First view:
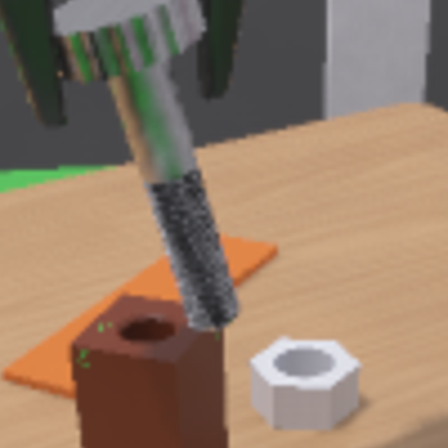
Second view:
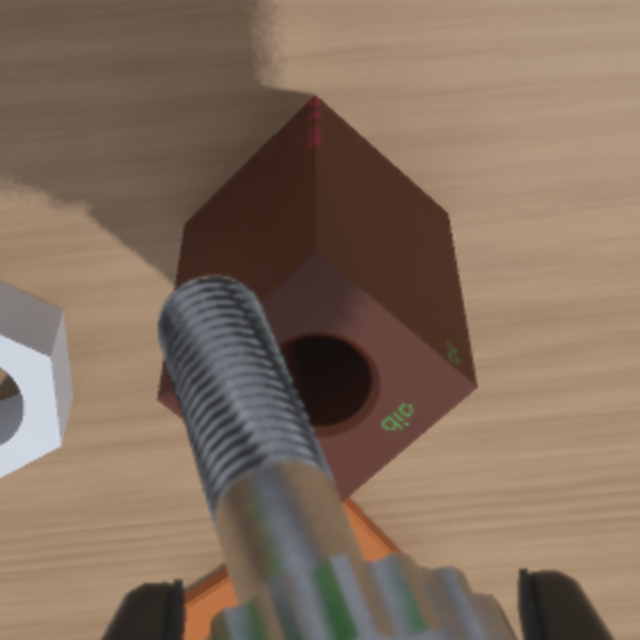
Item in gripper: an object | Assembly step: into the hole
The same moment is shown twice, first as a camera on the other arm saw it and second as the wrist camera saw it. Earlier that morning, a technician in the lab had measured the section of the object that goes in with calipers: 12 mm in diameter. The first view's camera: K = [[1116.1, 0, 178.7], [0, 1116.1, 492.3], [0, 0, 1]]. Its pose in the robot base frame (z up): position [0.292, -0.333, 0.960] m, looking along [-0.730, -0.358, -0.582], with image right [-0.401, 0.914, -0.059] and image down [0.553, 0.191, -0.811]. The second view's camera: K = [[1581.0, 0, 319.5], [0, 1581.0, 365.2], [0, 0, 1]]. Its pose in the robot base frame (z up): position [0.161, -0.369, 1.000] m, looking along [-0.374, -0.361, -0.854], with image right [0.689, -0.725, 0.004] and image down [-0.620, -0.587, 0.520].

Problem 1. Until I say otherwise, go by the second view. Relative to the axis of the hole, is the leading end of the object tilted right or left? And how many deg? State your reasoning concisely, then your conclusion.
Leading end at (209, 320)
50 mm back along its center line: (315, 620)
If it were straight, that would be at (175, 621)
The difference has a component of 140.0 px right
At about 12.07 px/mm, that's 140.0 / 12.07 = 11.6 mm
Its rear end leans asin(11.6 / 50) = 13° that way, so its leading end points left
So: 13° left

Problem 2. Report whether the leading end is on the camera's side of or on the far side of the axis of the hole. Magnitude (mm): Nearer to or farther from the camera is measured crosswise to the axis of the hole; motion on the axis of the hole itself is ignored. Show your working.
The second view: leading end at (209, 320), hole at (318, 386)
The first view: leading end at (215, 317), hole at (147, 328)
Let g be the gap along the axis, d the offset away from the second view's camera, and s the offset to the right in the second view
s ≈ -12.6 mm
In the second view it looks -7.3 mm out along the axis: 0.53 g + 0.85 d + 0.05 s = -7.3
In the first view it looks 1.1 mm out along the axis: 0.89 g + 0.44 d - 0.1 s = 1.1
Solving: g = 5.3 mm, d = -11.2 mm
So: 11.2 mm to the camera's side
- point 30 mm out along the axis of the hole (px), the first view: (137, 199)
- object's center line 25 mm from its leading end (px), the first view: (183, 214)
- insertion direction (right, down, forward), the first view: [0.06, 0.81, 0.58]
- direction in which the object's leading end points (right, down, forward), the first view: [0.28, 0.74, 0.61]
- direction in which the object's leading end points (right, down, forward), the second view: [-0.23, -0.52, 0.82]
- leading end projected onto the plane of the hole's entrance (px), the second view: (211, 296)
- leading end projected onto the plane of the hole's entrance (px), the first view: (216, 339)

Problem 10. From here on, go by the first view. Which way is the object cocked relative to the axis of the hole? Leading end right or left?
right

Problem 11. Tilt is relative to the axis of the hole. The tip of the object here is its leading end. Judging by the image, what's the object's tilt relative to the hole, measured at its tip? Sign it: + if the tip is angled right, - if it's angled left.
13°
